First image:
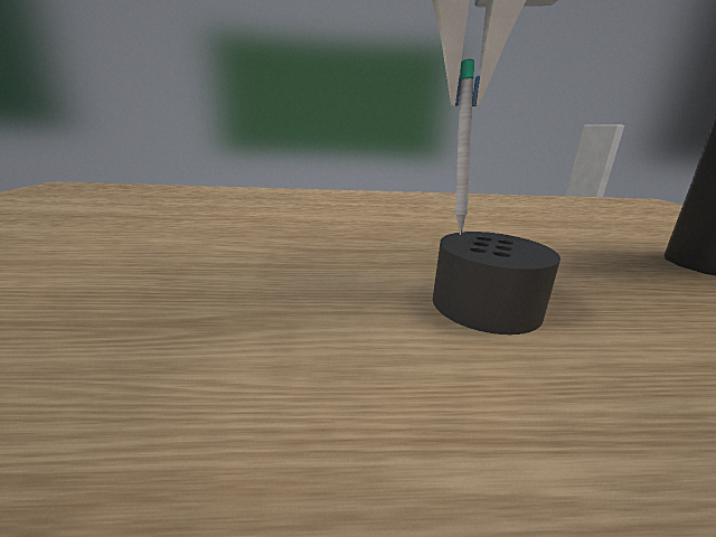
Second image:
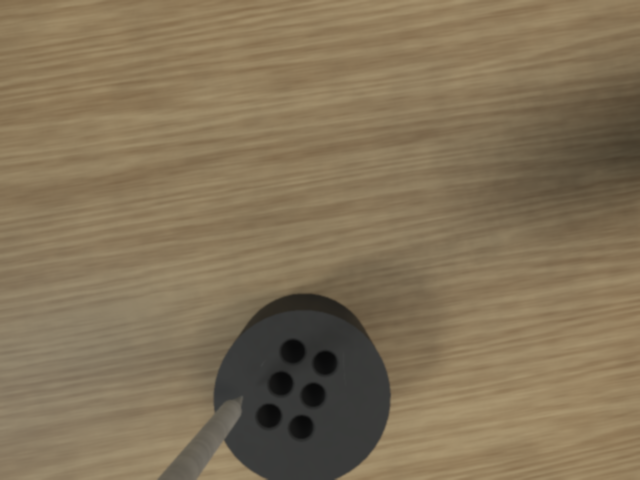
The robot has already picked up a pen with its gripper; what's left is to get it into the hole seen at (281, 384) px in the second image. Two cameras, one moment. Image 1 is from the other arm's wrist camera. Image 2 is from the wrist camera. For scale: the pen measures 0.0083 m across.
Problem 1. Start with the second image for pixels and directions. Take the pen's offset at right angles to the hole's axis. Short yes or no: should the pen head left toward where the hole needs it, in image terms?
No
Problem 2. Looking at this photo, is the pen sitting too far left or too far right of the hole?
It's sitting too far left.
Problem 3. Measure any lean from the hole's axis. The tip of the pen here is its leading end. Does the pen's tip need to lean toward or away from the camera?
It needs to lean toward the camera.
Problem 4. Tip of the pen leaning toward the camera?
No
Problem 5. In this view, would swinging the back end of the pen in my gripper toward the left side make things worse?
Yes
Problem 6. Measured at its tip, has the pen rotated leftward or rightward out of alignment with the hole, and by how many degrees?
Rightward, 7°
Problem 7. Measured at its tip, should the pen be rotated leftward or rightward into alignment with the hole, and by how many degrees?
Leftward, 7°
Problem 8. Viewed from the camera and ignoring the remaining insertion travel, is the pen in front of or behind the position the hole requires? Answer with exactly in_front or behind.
behind
